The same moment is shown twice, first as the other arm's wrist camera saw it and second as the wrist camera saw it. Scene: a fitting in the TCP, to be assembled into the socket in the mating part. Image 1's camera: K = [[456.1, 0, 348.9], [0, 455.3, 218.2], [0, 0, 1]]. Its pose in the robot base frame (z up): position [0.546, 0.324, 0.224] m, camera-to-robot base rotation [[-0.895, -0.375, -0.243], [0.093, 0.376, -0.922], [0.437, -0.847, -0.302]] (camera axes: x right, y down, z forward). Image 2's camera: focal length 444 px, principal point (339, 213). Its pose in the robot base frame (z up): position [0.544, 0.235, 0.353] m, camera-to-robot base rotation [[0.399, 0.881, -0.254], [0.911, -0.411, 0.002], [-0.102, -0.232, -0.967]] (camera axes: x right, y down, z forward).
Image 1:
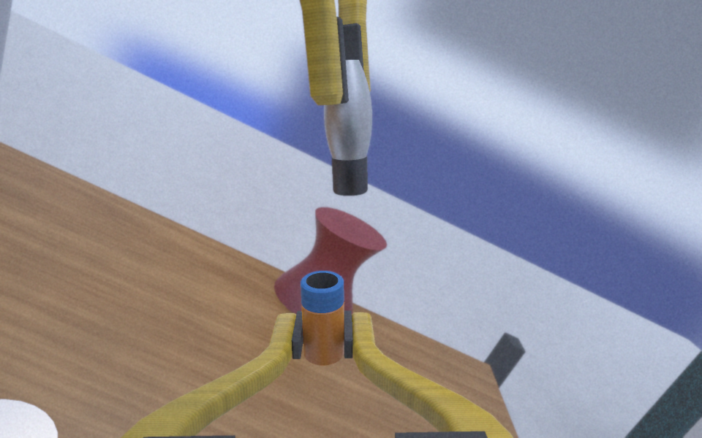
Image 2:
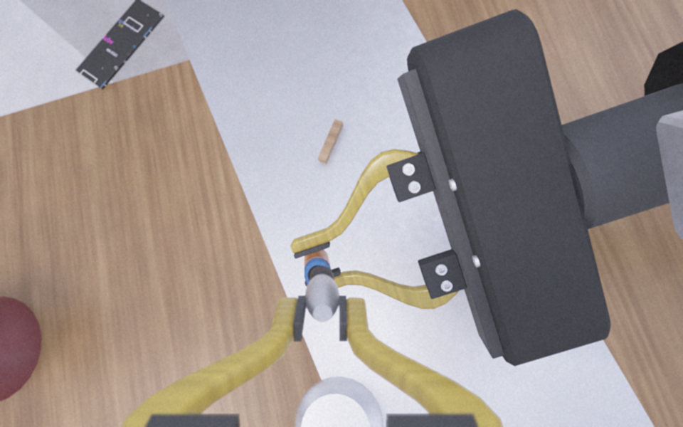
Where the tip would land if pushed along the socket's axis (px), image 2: (318, 256)
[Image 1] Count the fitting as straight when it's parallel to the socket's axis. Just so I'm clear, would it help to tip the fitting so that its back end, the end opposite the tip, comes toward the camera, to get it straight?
Yes
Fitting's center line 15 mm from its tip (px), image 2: (322, 293)
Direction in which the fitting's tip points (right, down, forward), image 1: [0.03, 0.94, 0.34]
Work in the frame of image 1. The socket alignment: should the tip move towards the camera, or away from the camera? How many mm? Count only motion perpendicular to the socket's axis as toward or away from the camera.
3.2 mm away
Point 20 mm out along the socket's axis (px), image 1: (320, 211)
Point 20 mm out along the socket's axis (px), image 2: (319, 291)
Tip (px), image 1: (350, 191)
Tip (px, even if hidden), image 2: (321, 276)
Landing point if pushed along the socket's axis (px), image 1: (350, 286)
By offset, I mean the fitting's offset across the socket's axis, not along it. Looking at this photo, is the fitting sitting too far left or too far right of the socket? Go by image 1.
It's sitting too far right.
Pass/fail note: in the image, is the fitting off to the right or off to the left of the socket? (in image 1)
Off to the right
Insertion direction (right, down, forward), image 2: [-0.08, -0.18, 0.98]
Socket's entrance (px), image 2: (318, 275)
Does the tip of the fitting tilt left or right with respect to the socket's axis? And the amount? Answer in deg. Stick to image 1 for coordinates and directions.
2 deg right
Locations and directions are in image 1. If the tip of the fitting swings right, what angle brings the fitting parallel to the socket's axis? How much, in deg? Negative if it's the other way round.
-2
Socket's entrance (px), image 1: (322, 280)
